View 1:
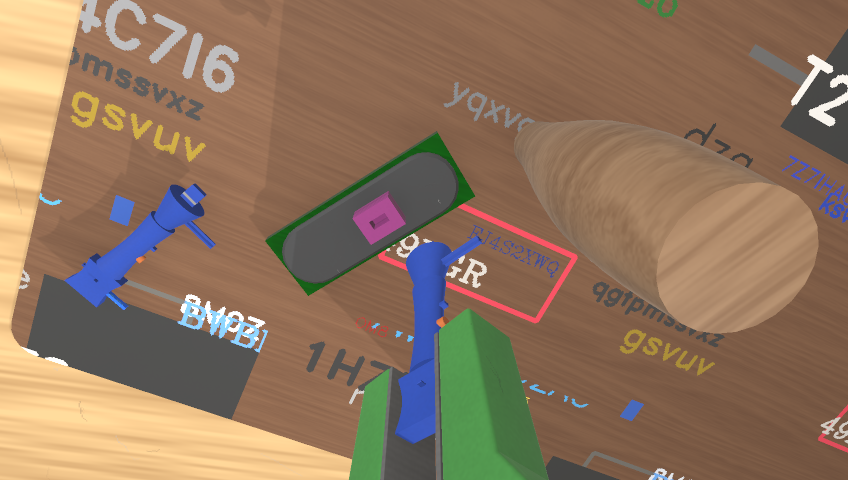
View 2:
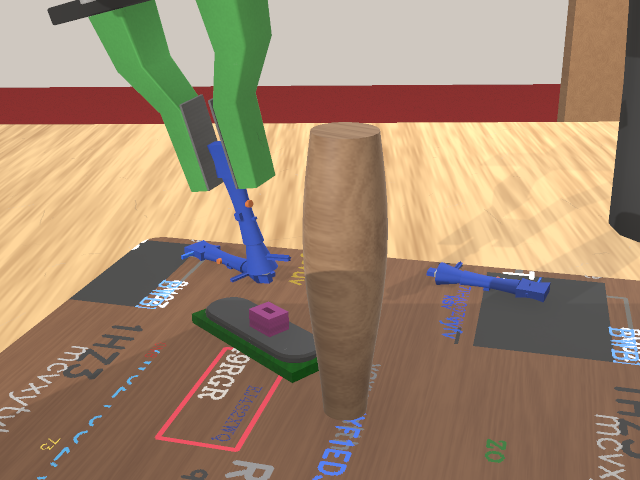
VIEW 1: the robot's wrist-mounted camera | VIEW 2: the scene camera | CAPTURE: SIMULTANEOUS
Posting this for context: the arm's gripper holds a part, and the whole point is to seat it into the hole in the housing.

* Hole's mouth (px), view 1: (379, 221)
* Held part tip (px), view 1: (428, 248)
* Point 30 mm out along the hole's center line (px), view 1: (374, 259)
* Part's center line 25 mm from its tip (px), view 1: (429, 313)
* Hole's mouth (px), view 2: (268, 310)
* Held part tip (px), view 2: (266, 282)
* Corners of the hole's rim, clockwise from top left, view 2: (261, 309), (267, 307), (275, 311), (270, 313)
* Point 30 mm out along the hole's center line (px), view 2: (265, 237)
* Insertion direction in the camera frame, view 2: [0.01, 0.93, 0.37]
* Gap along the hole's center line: 18.1 mm
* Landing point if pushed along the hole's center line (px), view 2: (268, 327)
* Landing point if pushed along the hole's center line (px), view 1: (425, 226)
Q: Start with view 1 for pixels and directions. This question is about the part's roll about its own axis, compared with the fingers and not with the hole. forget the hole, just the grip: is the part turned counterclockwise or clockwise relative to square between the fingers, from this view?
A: clockwise
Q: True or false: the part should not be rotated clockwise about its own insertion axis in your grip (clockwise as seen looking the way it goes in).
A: True
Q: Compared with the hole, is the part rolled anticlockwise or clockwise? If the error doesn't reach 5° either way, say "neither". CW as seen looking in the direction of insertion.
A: Anticlockwise
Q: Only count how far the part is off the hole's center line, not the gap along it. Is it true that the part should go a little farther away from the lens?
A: No
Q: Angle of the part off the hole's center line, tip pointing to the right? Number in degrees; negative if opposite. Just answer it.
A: 3
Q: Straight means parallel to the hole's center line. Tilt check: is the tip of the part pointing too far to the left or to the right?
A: right
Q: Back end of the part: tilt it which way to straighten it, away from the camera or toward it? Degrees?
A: Toward the camera, 14°
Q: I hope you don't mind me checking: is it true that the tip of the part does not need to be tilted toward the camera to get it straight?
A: Yes
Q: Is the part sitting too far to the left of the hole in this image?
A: No
